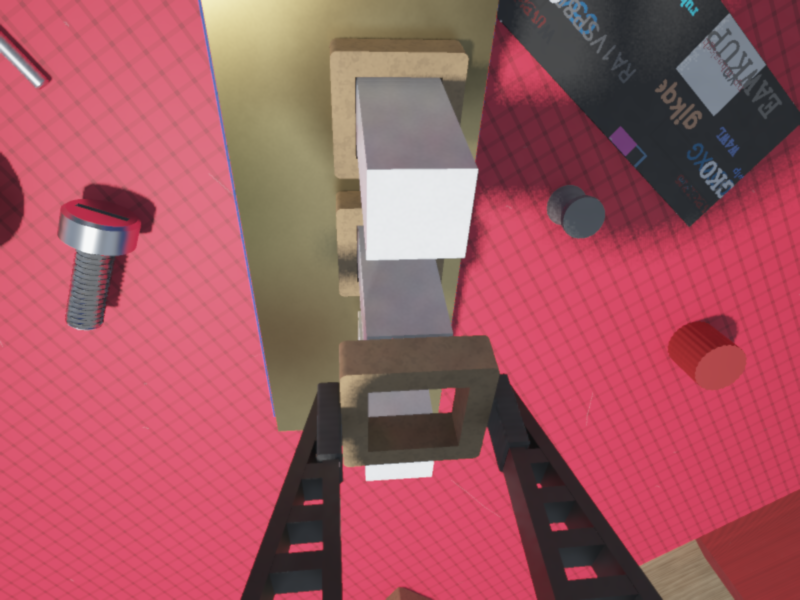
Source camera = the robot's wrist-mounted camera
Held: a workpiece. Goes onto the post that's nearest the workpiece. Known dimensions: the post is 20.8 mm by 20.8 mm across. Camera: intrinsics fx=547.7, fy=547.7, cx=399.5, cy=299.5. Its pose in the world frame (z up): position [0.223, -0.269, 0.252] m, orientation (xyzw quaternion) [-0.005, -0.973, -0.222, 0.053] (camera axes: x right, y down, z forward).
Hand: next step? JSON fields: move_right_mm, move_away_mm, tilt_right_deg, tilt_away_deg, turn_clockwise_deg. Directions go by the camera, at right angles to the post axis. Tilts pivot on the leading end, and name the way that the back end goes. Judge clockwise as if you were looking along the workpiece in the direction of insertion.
{"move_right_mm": -0.1, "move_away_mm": 0.4, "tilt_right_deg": 0, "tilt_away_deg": 0, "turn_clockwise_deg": 0}
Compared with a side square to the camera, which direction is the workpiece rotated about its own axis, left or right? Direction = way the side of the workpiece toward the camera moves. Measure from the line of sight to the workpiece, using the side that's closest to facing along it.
right
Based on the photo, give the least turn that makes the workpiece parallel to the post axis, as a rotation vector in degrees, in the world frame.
[0, 0, 0]
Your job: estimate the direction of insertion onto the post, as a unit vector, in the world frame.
[0.00, -0.27, -0.96]
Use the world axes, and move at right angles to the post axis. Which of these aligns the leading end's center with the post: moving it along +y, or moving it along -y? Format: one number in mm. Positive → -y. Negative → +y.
-0.4
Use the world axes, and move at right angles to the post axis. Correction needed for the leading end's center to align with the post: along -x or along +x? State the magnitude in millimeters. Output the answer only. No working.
0.0 mm
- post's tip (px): [407, 364]
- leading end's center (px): [411, 386]
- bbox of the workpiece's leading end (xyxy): [338, 333, 490, 432]
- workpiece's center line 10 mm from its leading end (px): [416, 420]
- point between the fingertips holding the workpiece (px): [413, 392]
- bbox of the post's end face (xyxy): [366, 333, 453, 392]
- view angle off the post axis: 49°
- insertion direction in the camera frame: [-0.10, -0.66, 0.74]
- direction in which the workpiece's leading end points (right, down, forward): [-0.10, -0.66, 0.75]
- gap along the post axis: 7.5 mm
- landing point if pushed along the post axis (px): [407, 363]
